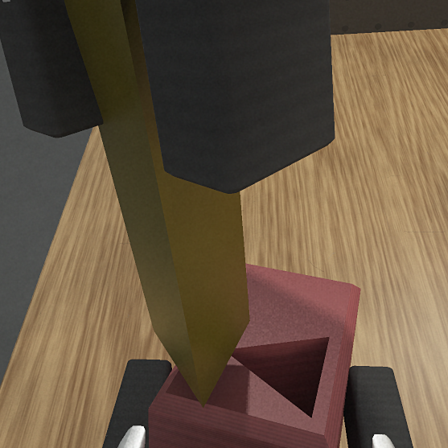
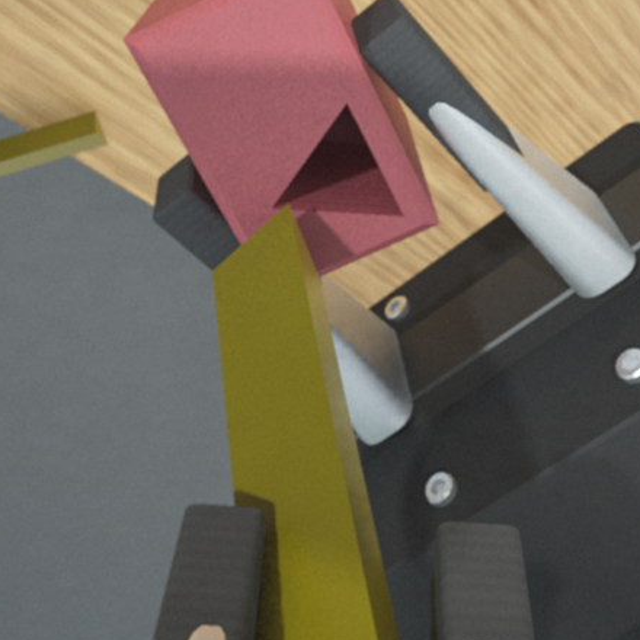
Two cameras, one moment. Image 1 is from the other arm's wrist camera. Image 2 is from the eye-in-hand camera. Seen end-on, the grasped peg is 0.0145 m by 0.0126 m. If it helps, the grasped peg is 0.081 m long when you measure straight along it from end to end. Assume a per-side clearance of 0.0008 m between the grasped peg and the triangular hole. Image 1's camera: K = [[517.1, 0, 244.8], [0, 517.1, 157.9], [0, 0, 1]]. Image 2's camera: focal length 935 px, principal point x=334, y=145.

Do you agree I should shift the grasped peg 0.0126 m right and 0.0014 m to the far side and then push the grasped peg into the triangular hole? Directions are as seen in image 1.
No. Tilt the grasped peg's back end 5° right and 19° to the far side, pivoting on its leading end. Twist it 9° counterclockwise, as seen from its back end. Then make that move, and slide it straight in.
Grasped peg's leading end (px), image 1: x=202, y=350
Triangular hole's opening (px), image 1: x=287, y=365
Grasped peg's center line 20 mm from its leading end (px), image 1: x=185, y=257
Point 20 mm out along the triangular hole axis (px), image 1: x=298, y=244
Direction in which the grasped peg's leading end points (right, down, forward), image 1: [0.05, 0.79, 0.61]
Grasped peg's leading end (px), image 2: x=273, y=251
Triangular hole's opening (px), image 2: x=340, y=177
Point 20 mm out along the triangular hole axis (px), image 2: x=346, y=246
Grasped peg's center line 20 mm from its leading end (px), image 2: x=295, y=375
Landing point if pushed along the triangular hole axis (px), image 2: x=274, y=242
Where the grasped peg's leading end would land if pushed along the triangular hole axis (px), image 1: x=201, y=366
